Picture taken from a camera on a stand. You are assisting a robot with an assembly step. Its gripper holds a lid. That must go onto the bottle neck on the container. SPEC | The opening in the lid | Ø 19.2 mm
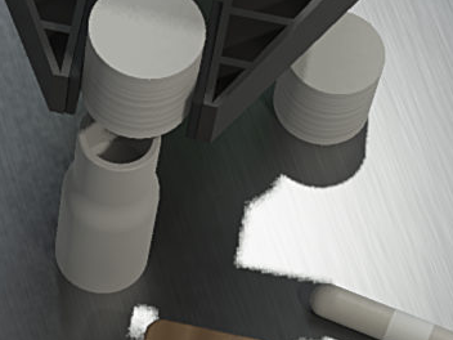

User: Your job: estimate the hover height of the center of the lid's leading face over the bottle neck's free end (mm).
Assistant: 22.1
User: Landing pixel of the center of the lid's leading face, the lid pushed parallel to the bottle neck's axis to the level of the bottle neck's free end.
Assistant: [128, 143]
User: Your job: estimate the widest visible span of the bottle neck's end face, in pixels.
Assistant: 84
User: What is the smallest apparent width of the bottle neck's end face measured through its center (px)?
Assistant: 71
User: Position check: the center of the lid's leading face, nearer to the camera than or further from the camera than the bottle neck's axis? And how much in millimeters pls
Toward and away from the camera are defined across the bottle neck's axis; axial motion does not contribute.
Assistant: 2.0 mm nearer
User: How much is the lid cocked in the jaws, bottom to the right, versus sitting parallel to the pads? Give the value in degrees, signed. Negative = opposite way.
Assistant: 0
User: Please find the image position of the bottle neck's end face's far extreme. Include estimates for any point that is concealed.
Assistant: [125, 99]
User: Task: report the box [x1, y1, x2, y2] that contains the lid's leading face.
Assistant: [81, 42, 193, 138]
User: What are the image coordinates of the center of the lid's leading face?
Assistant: [137, 90]
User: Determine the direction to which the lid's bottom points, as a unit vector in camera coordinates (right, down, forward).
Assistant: [-0.06, 0.43, 0.90]
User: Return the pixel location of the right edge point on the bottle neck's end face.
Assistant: [160, 140]
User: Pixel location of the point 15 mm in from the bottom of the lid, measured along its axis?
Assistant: [143, 52]
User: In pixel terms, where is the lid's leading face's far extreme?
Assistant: [144, 43]
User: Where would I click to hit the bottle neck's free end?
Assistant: [119, 134]
